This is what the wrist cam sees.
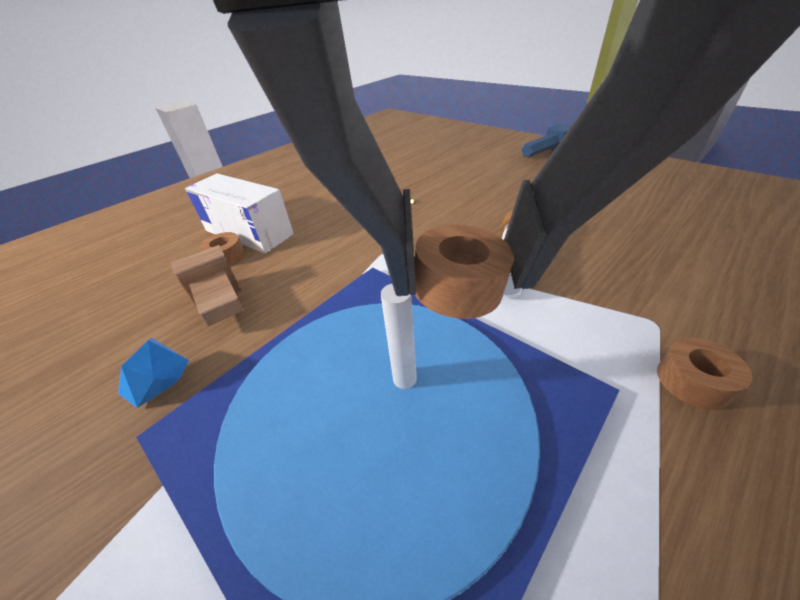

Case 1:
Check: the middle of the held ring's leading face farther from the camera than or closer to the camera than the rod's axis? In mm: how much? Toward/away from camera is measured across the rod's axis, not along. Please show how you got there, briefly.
Bottom at (456, 287), rod at (395, 292)
Gap along the axis ≈ 12.6 mm
Pushed straight on, it lands at (455, 311)
Its miss has a component of 20.5 px closer to the camera
Scale that way ≈ 1.65 px/mm
Offset = 20.5 / 1.65 = 12.4 mm
So: 12.4 mm closer
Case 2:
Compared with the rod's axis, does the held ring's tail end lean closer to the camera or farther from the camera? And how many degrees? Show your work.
Bottom at (456, 287)
10 mm back along its center line: (461, 266)
If it were straight, that would be at (458, 266)
The difference has a component of 0.2 px farther from the camera
At about 1.74 px/mm, that's 0.2 / 1.74 = 0.1 mm
Its tail end leans asin(0.1 / 10) = 1° that way, so its bottom points closer to the camera
So: 1 degree farther
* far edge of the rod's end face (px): (396, 283)
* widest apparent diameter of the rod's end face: 30 px
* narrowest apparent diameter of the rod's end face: 20 px
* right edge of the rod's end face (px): (410, 292)
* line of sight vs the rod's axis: 49 degrees
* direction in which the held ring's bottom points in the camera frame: [-0.02, 0.75, 0.66]
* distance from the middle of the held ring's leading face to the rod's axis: 27.4 mm
